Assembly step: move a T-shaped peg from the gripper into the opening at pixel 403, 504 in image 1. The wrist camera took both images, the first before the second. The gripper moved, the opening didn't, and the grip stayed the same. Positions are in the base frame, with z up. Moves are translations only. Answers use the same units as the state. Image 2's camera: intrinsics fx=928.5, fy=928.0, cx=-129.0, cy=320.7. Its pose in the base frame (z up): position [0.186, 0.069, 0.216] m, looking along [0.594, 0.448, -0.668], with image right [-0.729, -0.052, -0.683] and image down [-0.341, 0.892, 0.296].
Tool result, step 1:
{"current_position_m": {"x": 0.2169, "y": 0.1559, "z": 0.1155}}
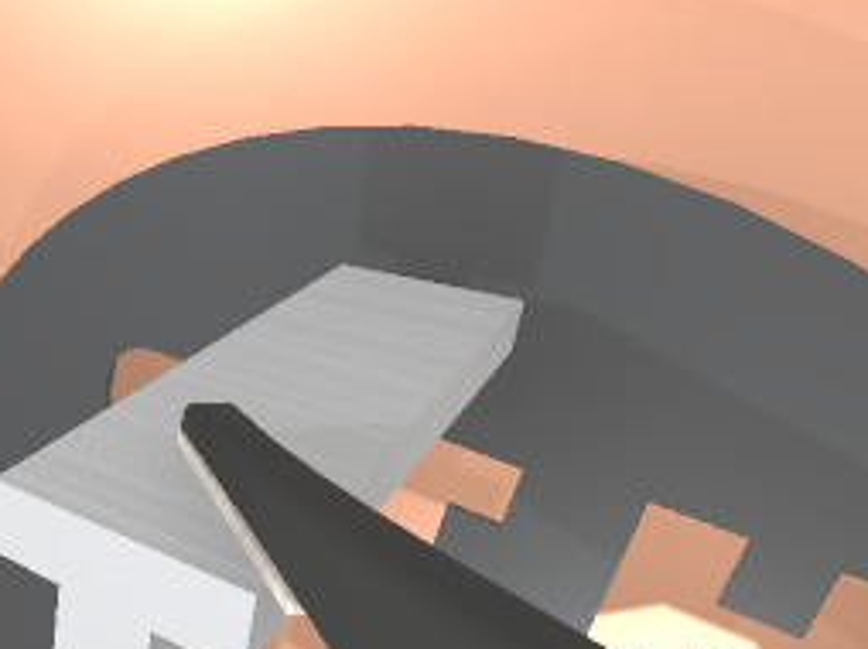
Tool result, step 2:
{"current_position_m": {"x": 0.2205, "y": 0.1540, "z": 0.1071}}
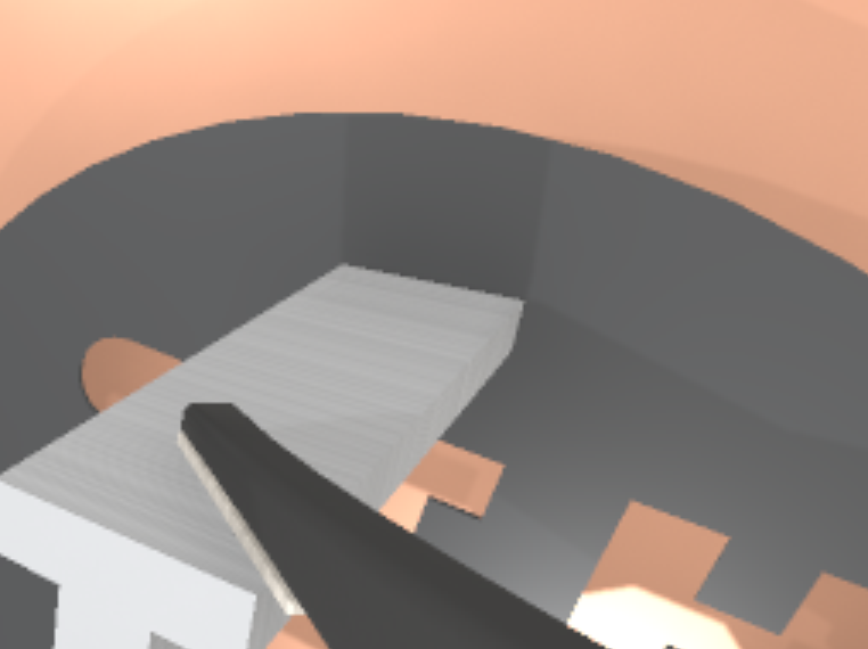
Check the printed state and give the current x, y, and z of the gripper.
{"x": 0.2205, "y": 0.1540, "z": 0.1071}
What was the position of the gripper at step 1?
{"x": 0.2169, "y": 0.1559, "z": 0.1155}
